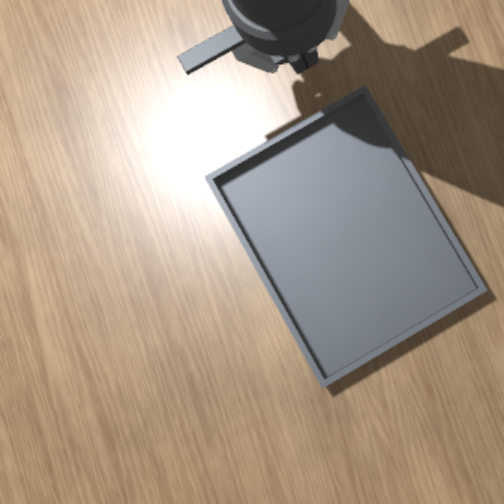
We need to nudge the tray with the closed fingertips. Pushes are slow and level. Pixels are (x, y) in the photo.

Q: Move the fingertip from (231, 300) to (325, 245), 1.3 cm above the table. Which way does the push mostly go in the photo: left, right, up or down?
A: right

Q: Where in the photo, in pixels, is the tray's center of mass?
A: (345, 234)

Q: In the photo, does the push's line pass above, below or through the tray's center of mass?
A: Through it

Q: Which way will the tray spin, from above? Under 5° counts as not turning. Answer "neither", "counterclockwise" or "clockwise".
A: neither
